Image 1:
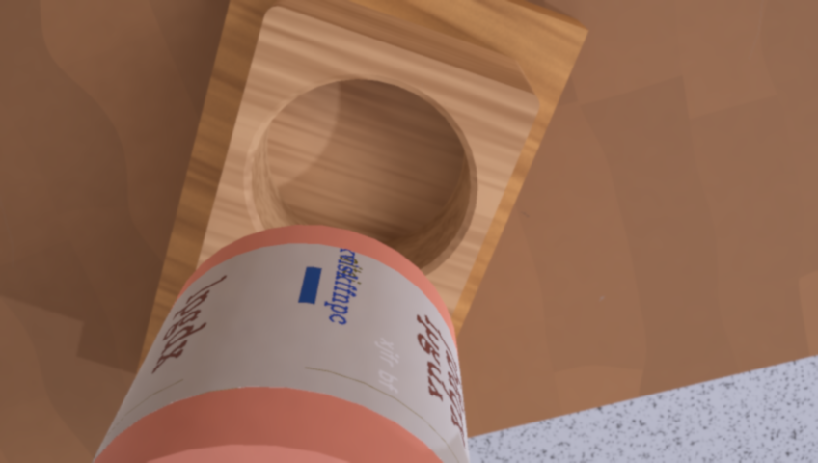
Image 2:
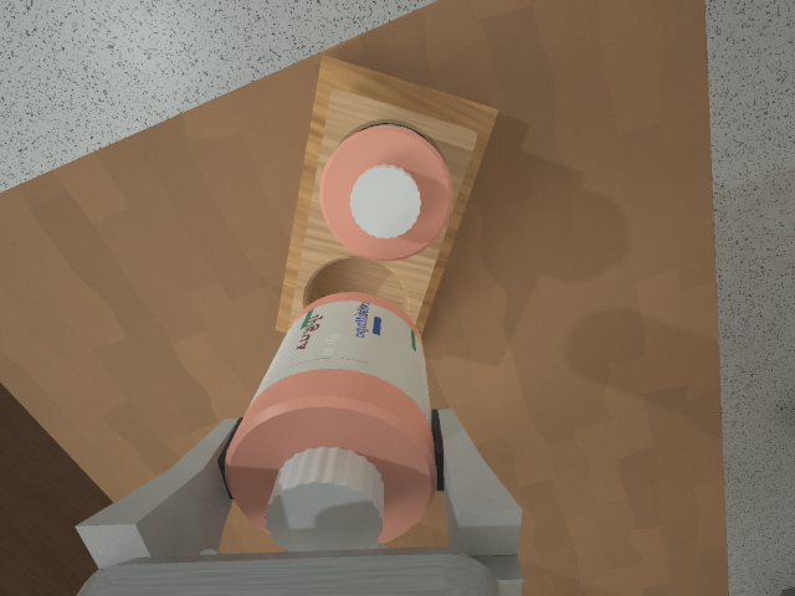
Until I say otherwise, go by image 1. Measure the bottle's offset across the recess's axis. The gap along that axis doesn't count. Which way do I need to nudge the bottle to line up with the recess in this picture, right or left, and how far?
Right, 5.3 mm

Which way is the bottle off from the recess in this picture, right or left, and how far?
Left, 5.3 mm

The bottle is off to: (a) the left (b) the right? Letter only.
a

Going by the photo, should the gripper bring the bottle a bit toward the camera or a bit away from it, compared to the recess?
A bit toward the camera, 11.9 mm.

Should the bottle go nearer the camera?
Yes
